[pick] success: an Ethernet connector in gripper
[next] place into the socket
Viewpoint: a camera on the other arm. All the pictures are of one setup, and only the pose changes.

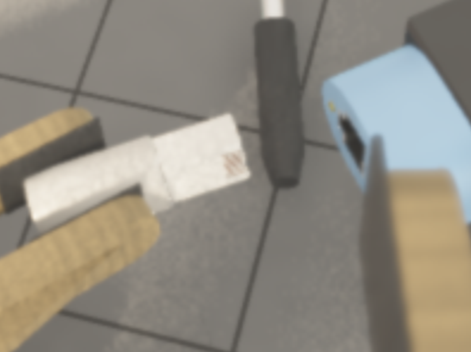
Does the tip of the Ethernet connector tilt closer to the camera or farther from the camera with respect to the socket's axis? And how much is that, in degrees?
Closer, 6.0°

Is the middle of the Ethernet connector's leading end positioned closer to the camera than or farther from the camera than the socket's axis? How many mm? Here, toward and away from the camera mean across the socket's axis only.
Farther, 3.0 mm
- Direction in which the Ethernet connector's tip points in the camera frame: [0.95, -0.30, 0.05]

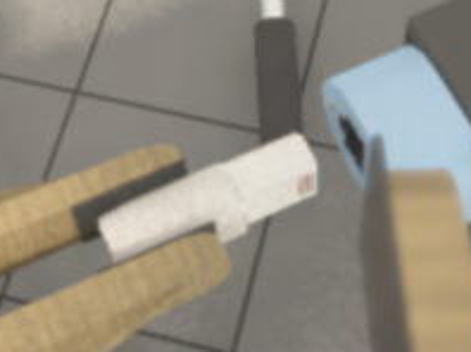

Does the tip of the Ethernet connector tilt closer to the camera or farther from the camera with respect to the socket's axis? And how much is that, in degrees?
0.0°

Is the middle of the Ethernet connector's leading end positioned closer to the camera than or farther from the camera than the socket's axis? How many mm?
0.0 mm
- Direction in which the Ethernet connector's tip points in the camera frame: [0.91, -0.37, 0.17]

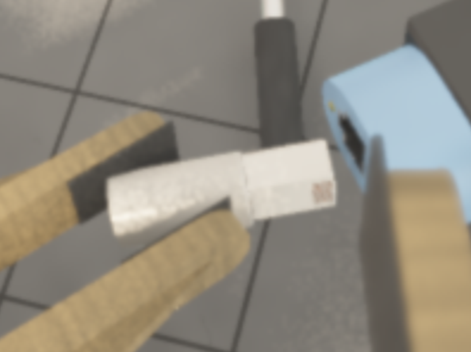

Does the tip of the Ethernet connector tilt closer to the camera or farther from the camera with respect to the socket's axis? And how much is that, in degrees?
Closer, 9.4°

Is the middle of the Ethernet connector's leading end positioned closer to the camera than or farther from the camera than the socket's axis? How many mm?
Closer, 5.2 mm
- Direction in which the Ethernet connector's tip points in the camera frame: [0.98, -0.19, -0.03]

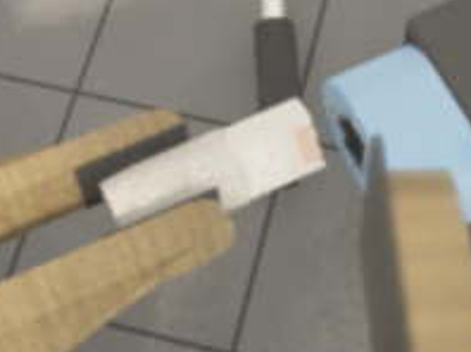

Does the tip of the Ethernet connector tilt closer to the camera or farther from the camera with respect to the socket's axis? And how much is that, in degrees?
0.0°

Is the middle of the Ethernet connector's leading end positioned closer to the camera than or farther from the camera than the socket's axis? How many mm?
Farther, 2.2 mm
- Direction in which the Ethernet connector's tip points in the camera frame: [0.91, -0.37, 0.17]

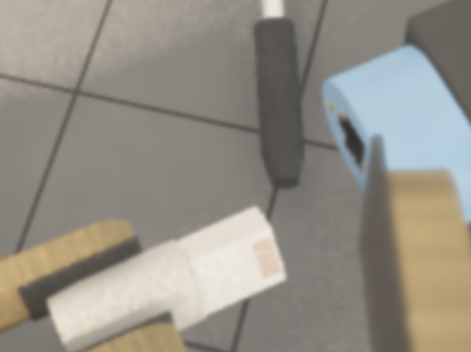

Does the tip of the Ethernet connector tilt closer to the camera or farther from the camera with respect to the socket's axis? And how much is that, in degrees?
0.0°

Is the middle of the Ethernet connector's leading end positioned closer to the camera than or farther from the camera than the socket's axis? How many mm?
Closer, 7.1 mm
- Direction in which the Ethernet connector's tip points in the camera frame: [0.91, -0.37, 0.17]

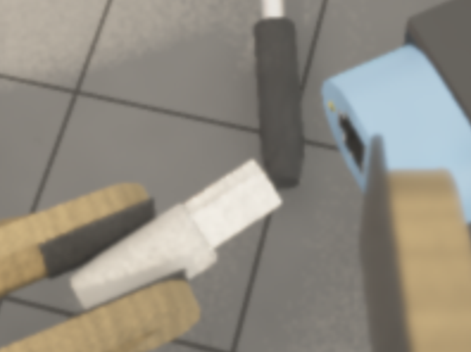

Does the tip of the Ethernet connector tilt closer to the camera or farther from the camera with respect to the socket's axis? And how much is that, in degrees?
Closer, 7.2°

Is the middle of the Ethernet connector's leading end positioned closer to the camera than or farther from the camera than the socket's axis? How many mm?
Farther, 1.8 mm
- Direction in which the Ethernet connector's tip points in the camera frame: [0.84, -0.53, 0.07]

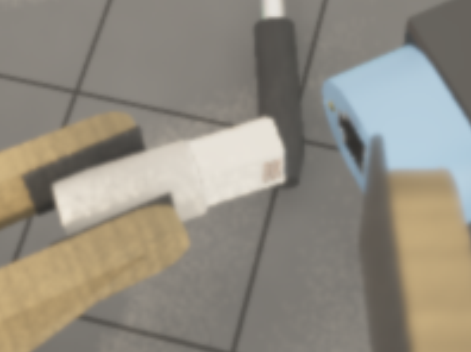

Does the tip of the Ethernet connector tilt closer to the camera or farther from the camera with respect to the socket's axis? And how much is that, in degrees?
Closer, 2.4°

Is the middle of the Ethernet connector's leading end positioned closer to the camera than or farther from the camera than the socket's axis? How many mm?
Closer, 8.7 mm
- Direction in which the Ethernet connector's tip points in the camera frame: [0.95, -0.28, 0.11]

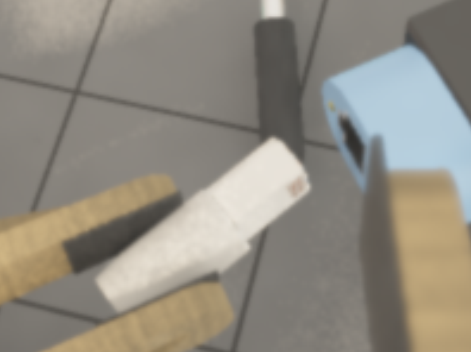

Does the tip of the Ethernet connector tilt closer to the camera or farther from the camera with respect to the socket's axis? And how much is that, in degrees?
Closer, 3.8°

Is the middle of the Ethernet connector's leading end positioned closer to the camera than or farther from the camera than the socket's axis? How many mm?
Closer, 9.0 mm
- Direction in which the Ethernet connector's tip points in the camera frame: [0.79, -0.60, 0.14]
